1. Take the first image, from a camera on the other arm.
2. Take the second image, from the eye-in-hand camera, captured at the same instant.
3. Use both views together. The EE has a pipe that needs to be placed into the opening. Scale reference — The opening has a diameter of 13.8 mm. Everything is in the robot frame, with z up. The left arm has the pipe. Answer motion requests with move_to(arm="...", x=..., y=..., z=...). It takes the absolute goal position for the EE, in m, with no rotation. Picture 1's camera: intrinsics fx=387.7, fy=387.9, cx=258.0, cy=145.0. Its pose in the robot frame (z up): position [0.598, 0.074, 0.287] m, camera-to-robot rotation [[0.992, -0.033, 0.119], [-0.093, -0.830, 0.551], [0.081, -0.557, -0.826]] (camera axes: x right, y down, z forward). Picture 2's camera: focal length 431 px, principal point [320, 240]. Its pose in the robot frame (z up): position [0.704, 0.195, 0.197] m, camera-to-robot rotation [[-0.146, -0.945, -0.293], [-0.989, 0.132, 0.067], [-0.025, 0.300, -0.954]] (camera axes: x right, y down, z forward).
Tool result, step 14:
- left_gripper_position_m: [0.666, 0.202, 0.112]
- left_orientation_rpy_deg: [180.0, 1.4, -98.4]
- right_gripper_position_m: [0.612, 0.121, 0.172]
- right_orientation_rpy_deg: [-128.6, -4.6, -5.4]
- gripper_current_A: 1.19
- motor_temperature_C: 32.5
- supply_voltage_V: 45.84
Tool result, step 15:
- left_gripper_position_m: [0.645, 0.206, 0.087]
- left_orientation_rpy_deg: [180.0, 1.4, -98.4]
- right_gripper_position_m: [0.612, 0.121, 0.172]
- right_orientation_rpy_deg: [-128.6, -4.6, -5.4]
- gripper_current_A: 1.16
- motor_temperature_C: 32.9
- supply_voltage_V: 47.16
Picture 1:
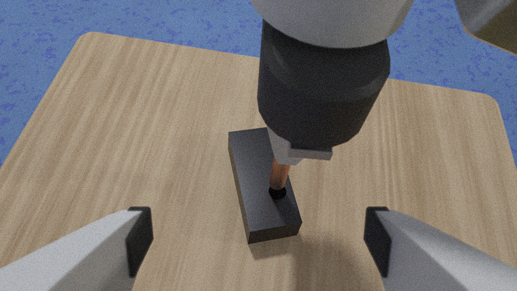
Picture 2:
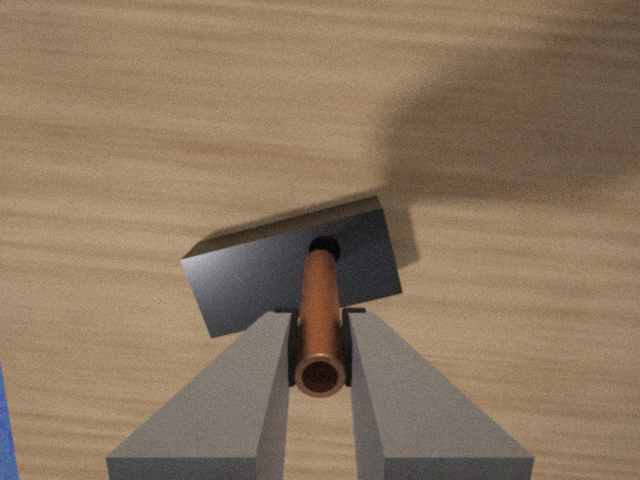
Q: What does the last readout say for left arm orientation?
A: [180.0, 1.4, -98.4]

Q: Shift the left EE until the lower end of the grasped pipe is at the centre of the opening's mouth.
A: move_to(arm="left", x=0.647, y=0.204, z=0.076)
